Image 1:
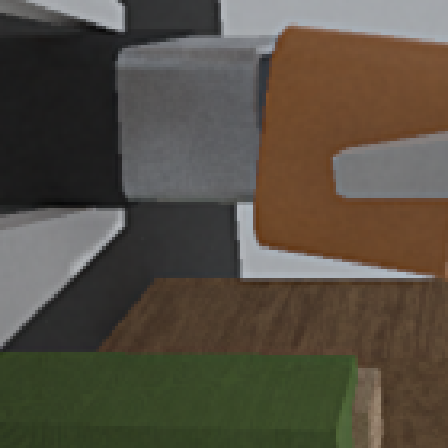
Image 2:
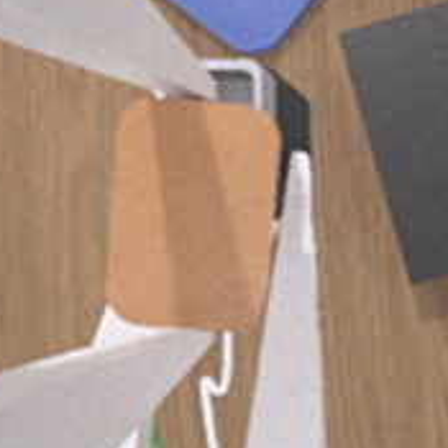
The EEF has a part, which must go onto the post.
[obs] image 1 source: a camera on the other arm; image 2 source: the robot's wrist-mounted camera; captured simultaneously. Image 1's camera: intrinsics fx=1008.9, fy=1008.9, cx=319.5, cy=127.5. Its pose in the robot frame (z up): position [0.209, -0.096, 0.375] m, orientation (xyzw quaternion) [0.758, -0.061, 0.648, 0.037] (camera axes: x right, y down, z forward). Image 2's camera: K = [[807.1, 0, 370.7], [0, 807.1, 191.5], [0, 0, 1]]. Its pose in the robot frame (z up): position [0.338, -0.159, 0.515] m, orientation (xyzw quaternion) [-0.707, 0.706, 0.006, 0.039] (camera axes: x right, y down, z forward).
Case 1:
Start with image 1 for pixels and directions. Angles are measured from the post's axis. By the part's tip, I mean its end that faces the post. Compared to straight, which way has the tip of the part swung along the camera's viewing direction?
Away from the camera
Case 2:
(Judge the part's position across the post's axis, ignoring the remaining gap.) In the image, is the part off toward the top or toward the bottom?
Bottom
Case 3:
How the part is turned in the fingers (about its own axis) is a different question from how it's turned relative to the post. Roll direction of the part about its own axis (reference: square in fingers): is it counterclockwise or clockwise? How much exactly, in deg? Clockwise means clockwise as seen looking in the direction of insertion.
4 deg clockwise
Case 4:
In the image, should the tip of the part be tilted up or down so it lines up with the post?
down
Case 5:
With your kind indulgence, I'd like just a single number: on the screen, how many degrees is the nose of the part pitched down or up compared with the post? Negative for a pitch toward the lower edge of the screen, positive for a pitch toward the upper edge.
+7°
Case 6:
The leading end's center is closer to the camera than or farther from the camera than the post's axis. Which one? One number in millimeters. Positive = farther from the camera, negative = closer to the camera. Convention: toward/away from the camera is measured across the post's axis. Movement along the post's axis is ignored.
-13.1
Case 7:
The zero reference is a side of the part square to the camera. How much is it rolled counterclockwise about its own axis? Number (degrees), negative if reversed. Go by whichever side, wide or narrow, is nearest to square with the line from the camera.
5
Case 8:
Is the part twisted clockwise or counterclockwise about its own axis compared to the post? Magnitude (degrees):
5 deg clockwise
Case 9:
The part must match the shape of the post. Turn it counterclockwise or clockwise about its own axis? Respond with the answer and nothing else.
Counterclockwise
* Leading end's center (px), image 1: (306, 130)
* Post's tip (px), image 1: (286, 112)
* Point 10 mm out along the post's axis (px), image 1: (351, 112)
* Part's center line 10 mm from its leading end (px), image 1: (378, 140)
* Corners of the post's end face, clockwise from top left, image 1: (251, 48), (310, 34), (313, 162), (256, 208)
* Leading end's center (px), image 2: (207, 205)
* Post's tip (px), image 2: (210, 141)
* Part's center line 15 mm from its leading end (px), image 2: (197, 211)
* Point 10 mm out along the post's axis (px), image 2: (199, 139)
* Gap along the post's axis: 6.3 mm
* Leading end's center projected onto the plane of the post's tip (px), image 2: (214, 204)
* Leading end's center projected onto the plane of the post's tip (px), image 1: (262, 129)
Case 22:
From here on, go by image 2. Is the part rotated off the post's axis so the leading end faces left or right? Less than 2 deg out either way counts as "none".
Left
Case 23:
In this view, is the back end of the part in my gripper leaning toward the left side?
No
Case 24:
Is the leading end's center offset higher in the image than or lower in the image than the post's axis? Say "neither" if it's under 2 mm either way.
Lower
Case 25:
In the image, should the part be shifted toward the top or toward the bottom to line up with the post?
Toward the top
